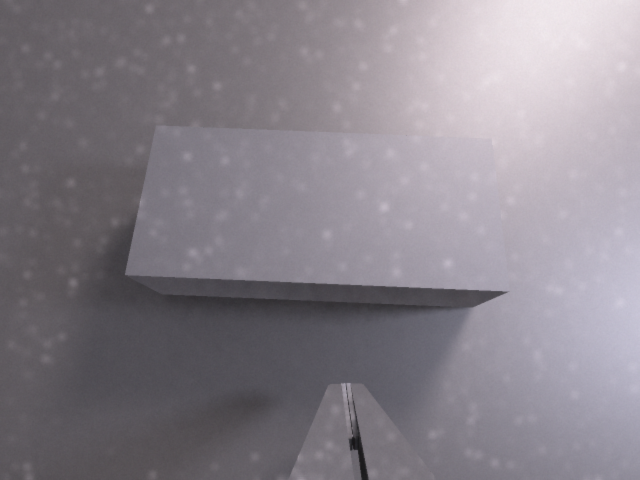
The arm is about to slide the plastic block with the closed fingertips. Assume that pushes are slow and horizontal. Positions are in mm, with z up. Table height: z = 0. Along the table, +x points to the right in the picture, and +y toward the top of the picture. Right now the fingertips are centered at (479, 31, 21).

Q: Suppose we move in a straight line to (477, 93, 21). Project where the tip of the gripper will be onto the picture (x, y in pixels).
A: (336, 226)

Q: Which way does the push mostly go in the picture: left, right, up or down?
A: up

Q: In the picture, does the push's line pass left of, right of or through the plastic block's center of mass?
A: Right of it

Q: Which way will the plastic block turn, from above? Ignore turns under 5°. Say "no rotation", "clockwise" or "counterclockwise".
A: counterclockwise

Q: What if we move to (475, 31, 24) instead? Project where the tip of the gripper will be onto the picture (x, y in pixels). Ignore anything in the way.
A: (334, 388)

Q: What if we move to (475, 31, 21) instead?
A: (333, 388)

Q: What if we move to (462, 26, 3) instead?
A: (300, 400)

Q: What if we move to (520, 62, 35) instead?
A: (461, 295)
